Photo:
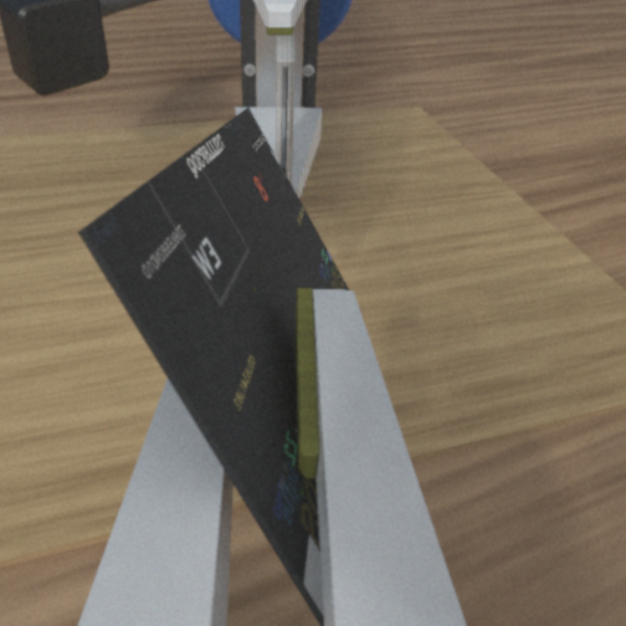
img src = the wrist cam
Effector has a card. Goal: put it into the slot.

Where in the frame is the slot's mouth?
(283, 160)
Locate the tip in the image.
(304, 212)
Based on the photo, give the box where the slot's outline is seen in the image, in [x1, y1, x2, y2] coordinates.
[280, 69, 288, 236]
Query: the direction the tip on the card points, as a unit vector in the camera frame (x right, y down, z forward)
[0.15, -0.24, 0.96]
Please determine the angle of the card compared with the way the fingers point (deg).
28 degrees
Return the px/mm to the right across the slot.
3.7
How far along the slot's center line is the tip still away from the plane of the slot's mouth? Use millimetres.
29 mm
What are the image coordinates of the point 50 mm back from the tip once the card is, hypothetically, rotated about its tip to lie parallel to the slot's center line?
(313, 397)
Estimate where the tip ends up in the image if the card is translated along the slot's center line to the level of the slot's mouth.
(301, 147)
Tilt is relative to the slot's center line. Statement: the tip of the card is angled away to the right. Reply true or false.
true
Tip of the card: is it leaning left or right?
Right.
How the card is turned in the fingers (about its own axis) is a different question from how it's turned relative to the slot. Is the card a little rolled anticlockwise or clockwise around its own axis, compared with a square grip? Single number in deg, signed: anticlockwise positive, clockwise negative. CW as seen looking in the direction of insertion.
30
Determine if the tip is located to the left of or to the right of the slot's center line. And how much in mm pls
Right, 5 mm
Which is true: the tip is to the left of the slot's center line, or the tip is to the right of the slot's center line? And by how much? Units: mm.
Right, 5 mm
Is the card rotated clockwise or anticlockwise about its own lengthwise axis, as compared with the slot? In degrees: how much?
Anticlockwise, 31 degrees
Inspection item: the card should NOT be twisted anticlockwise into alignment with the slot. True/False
True
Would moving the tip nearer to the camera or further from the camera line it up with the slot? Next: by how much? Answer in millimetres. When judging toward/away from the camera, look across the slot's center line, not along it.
Further, 4 mm
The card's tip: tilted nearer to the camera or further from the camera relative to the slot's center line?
Further
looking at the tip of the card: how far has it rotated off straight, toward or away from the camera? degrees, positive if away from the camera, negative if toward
+21°
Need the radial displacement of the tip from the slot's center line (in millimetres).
6 mm
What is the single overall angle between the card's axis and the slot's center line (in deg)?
22 degrees
